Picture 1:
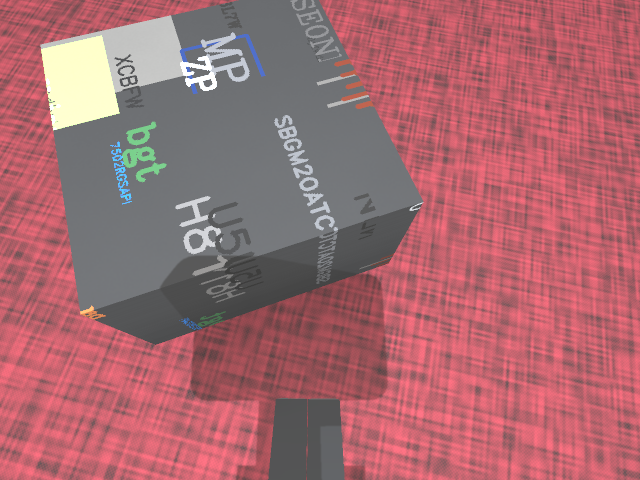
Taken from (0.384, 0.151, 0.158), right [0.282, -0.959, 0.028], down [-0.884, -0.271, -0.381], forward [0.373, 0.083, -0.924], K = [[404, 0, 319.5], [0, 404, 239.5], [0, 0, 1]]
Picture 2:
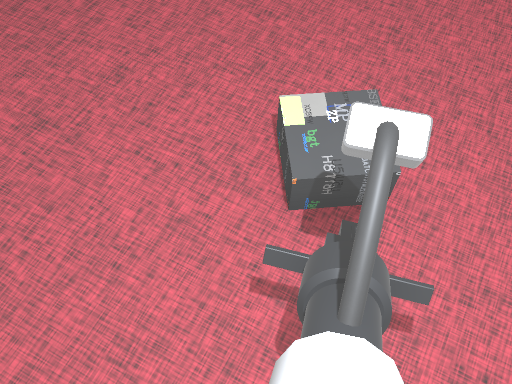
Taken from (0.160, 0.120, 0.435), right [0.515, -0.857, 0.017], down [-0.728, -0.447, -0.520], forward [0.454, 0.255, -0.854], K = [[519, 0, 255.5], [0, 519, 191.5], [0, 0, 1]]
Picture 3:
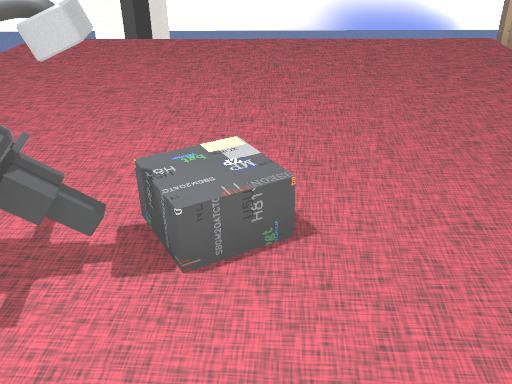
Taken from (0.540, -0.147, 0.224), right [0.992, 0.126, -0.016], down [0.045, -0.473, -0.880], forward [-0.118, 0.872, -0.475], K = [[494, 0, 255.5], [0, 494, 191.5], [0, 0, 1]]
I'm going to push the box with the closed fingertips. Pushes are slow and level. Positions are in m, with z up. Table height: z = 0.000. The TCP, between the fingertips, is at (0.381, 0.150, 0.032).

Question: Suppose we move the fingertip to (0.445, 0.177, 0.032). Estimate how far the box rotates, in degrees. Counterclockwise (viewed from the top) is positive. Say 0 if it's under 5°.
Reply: 9

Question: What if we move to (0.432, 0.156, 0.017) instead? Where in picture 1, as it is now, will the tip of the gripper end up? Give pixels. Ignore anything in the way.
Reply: (332, 268)

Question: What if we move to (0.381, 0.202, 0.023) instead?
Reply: (150, 368)
